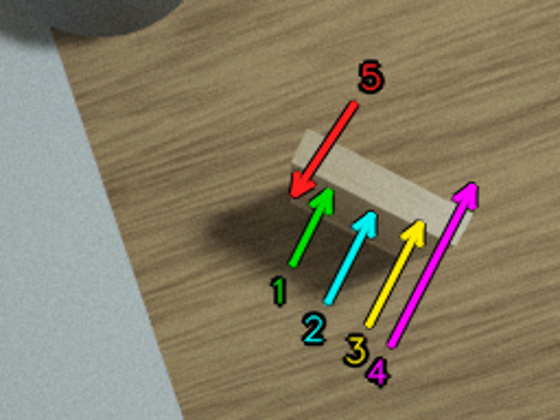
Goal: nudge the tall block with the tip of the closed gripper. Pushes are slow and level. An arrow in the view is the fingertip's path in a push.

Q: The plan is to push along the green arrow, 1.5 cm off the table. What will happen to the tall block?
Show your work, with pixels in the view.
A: The push goes from (292, 264) to (328, 192).
In the view, it goes mostly up.
The center of mass is at (367, 207). Projected to the push's height, it's at (358, 217).
The push's line passes left of the center of mass.
Pushing up, left of the center of mass, turns it clockwise.
Answer: It slides, and turns clockwise by about 20° (seen from above).
